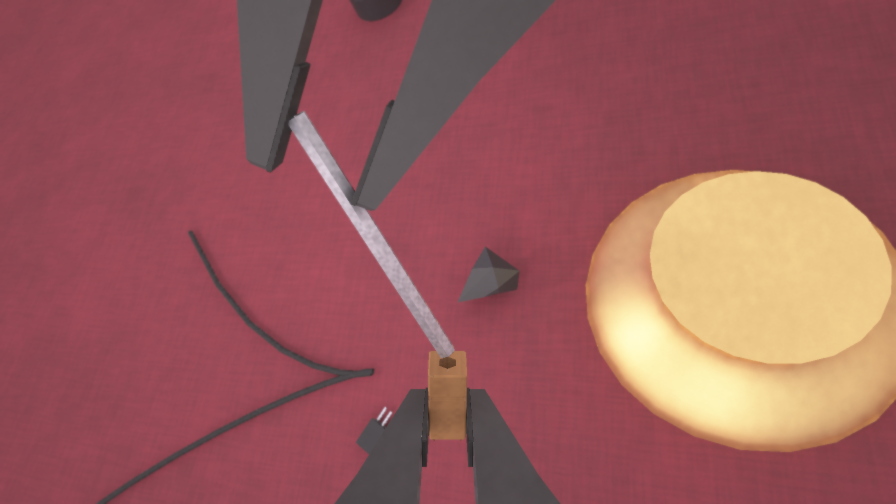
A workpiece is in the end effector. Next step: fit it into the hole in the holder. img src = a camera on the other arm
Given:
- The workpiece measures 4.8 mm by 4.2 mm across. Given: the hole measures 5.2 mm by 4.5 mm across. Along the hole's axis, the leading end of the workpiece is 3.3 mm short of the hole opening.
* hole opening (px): [447, 362]
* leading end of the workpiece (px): [447, 352]
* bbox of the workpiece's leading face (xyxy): [440, 346, 455, 358]
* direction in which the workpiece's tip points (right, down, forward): [0.46, 0.80, 0.38]
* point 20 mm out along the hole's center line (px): [447, 298]
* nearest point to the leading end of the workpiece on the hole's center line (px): [447, 352]
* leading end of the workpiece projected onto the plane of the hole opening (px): [447, 362]

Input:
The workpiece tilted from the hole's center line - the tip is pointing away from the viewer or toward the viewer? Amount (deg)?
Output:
0.3° toward

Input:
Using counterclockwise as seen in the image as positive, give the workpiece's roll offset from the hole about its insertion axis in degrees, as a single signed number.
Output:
11.5

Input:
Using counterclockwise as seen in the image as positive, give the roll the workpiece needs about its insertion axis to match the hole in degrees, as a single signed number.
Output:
-11.5

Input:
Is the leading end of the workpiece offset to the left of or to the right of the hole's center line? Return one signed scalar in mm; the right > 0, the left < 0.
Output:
0.0

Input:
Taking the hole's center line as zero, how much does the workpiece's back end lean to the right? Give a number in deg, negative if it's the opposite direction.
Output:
-27.6
